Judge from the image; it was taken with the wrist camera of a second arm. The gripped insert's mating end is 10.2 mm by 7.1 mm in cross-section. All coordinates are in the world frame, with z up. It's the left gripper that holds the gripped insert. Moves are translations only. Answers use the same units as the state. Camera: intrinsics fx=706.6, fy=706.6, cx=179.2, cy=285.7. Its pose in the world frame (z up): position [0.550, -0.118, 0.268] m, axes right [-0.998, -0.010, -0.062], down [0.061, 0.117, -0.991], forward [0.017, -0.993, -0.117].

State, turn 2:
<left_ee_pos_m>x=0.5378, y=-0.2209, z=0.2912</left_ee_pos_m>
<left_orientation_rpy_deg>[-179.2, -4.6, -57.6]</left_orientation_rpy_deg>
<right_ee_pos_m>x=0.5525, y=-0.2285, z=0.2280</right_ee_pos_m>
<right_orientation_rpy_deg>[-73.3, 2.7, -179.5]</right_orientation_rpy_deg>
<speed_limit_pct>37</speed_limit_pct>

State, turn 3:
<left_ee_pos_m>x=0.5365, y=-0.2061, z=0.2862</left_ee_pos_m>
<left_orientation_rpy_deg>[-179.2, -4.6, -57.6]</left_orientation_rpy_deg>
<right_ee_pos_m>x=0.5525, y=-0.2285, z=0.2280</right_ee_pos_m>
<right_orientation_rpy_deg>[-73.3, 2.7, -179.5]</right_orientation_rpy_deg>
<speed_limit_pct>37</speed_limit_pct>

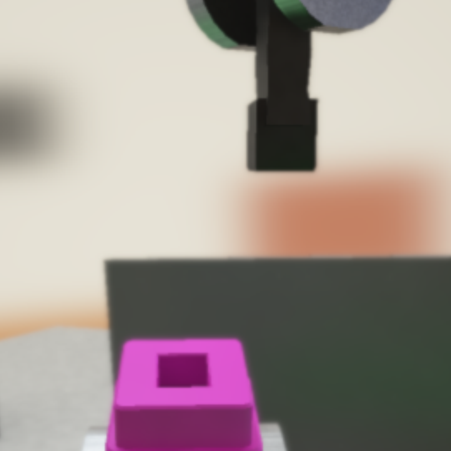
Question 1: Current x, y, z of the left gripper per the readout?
x=0.5365, y=-0.2061, z=0.2862
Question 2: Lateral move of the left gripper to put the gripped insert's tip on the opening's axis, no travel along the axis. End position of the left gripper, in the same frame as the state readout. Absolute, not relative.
x=0.5487, y=-0.2114, z=0.2880
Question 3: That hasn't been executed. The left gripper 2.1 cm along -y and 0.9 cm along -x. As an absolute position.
x=0.5275, y=-0.2271, z=0.2862
